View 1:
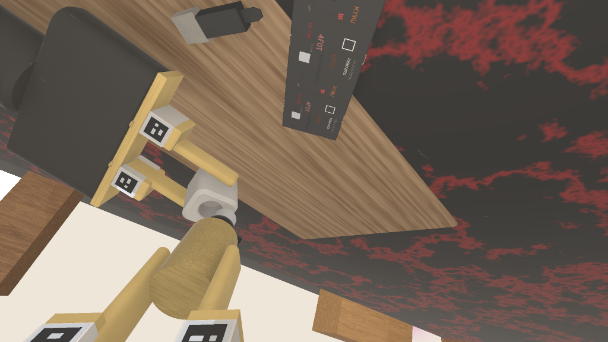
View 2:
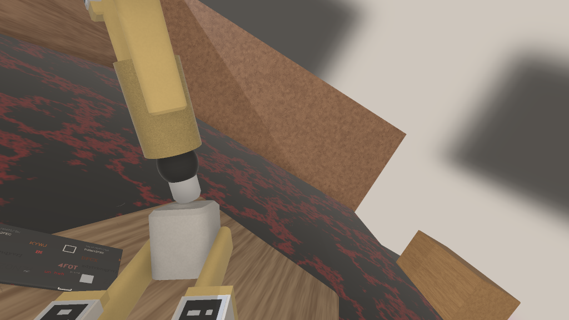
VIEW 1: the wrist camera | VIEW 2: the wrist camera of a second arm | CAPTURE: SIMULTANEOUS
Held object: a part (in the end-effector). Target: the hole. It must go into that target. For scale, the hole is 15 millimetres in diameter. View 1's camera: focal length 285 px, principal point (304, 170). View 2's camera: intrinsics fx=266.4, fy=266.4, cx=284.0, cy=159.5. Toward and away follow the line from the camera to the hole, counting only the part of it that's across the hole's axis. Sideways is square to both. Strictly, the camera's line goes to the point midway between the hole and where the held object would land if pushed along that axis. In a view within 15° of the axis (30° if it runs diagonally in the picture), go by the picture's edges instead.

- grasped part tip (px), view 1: (226, 216)
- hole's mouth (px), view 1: (210, 210)
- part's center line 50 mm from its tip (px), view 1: (199, 262)
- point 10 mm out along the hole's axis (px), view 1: (209, 221)
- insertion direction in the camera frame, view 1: [-0.21, -0.54, 0.82]
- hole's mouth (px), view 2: (183, 205)
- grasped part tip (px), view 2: (188, 197)
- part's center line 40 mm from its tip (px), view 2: (167, 126)
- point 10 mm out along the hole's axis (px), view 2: (182, 185)
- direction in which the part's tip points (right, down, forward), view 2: [0.14, 0.93, 0.33]
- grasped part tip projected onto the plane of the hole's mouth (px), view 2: (188, 201)
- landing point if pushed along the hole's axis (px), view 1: (226, 214)
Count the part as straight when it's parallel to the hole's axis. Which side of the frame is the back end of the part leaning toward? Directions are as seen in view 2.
Left
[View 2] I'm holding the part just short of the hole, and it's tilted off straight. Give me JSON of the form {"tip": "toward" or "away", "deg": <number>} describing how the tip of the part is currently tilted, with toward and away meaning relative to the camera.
{"tip": "away", "deg": 16}
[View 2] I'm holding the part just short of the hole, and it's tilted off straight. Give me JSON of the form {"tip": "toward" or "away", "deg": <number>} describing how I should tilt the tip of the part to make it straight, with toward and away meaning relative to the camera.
{"tip": "toward", "deg": 16}
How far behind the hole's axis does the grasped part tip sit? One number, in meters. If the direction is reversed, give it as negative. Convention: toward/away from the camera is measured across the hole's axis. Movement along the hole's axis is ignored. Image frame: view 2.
+0.0104
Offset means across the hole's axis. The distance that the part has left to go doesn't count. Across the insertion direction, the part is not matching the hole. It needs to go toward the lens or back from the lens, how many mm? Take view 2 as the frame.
Toward the lens, 10.4 mm.
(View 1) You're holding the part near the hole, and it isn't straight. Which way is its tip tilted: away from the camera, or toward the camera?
away
